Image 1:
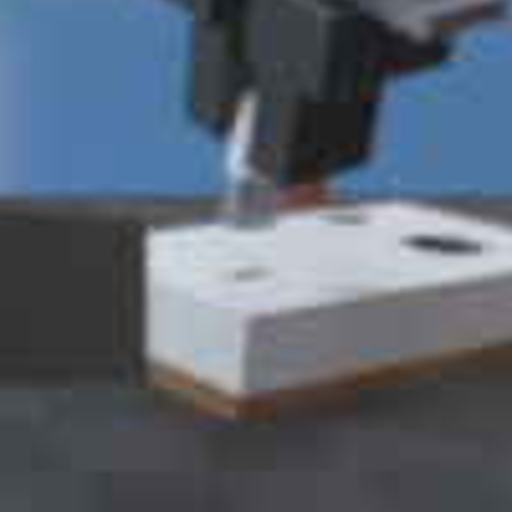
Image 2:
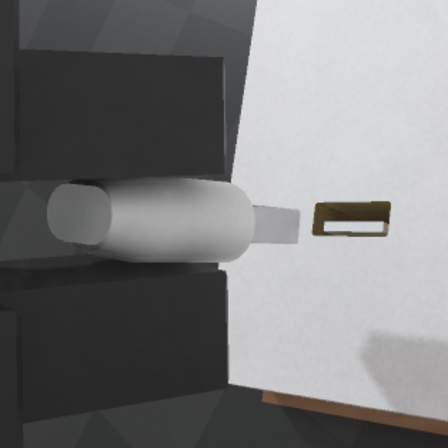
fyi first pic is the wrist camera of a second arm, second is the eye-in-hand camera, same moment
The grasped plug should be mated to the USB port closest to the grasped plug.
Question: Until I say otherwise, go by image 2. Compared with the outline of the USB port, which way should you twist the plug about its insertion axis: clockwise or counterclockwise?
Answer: Twist it counterclockwise.
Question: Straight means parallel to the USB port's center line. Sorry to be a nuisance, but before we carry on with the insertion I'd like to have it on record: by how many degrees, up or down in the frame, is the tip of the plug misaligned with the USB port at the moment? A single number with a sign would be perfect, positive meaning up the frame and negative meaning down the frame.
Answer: +10°
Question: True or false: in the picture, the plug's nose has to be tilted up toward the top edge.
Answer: False
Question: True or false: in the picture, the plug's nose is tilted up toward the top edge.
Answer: True
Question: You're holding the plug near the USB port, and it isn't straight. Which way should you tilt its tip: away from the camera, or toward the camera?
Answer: toward
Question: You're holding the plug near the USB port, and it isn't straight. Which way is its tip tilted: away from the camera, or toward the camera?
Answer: away
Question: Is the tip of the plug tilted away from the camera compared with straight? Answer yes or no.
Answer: yes
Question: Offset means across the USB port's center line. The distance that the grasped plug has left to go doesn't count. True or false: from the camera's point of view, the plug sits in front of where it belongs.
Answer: False
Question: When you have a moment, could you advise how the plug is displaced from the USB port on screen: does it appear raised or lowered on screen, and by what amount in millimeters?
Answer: Lowered, 4.7 mm
